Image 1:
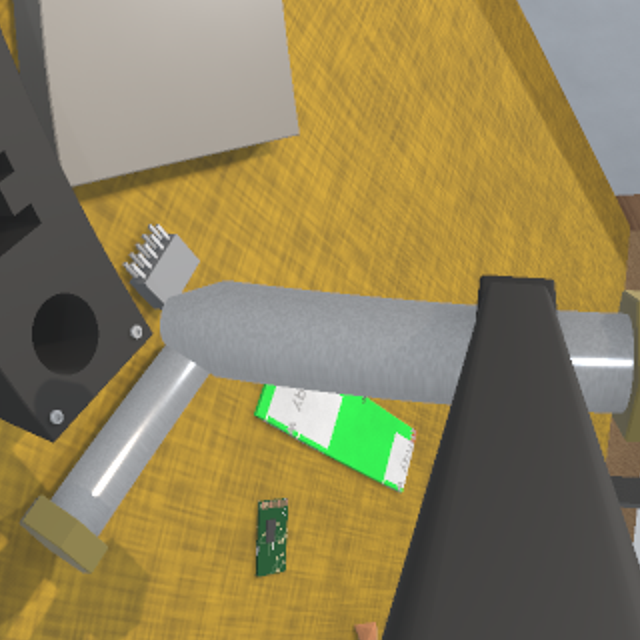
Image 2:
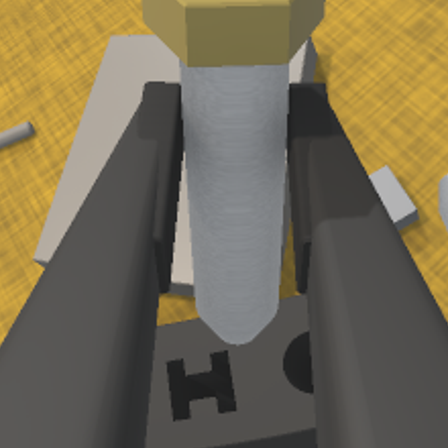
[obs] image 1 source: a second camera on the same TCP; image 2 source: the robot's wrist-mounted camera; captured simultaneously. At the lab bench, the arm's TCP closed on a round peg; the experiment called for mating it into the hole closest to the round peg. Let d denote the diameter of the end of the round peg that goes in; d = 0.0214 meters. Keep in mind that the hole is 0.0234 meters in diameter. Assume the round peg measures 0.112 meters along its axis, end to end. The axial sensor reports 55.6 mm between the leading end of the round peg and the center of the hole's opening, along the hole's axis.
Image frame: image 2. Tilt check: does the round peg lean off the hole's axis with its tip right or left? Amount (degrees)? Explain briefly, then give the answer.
Tip at [237, 328]
50 mm back along its center line: [235, 206]
If it were straight, that would be at [168, 271]
The difference has a component of 58.0 px right
At about 4.33 px/mm, that's 58.0 / 4.33 = 13.4 mm
Its tail end leans asin(13.4 / 50) = 16° that way, so its tip points left
=> Left, 16°
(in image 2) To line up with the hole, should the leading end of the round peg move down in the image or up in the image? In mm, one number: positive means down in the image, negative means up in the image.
-0.8
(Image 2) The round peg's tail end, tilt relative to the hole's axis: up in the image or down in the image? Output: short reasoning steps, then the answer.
Tip at [237, 328]
50 mm back along its center line: [235, 206]
If it were straight, that would be at [168, 271]
The difference has a component of 67.9 px up in the image
At about 4.09 px/mm, that's 67.9 / 4.09 = 16.6 mm
Its tail end leans asin(16.6 / 50) = 19° that way, so its tip points down in the image
=> Up
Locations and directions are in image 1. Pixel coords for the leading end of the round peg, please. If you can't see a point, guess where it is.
[170, 320]
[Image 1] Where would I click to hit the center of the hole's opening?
[66, 334]
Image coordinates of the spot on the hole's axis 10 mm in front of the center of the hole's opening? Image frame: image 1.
[84, 338]
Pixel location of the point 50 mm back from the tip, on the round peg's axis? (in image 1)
[388, 348]
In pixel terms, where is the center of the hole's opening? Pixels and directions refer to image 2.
[317, 361]
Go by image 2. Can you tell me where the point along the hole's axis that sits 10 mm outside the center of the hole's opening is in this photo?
[310, 355]
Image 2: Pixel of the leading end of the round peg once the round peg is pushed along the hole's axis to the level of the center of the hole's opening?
[286, 366]
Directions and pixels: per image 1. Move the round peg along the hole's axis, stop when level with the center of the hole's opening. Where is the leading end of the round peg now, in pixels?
[49, 302]
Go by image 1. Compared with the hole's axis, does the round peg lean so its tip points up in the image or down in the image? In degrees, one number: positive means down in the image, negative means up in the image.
-1
